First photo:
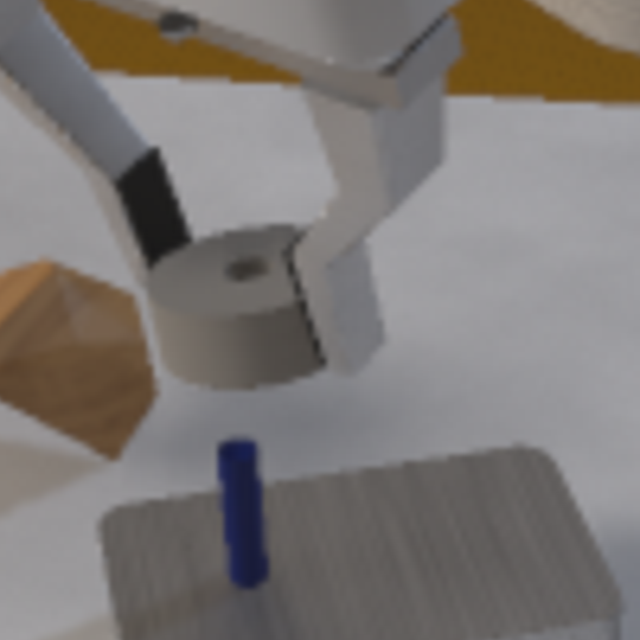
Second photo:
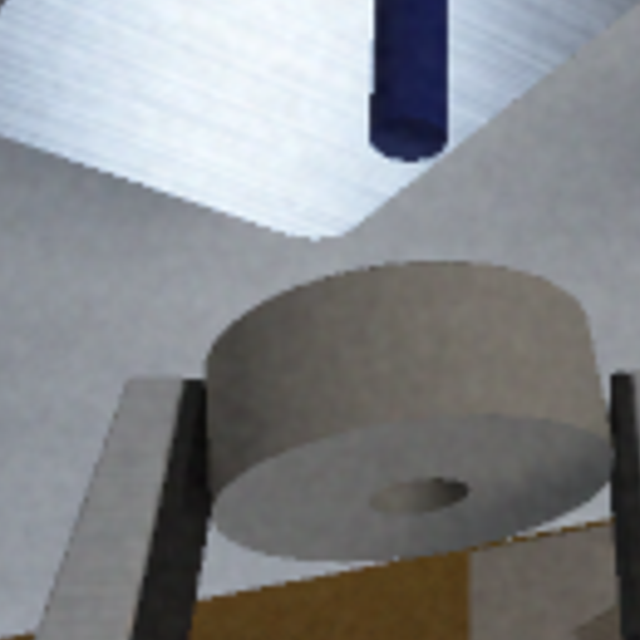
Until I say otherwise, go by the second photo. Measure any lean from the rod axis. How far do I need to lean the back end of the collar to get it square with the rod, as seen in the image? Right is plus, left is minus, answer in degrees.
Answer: -8.0°

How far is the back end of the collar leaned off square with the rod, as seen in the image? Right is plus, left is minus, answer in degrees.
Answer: 8.0°

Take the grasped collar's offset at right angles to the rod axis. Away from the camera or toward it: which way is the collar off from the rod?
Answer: away
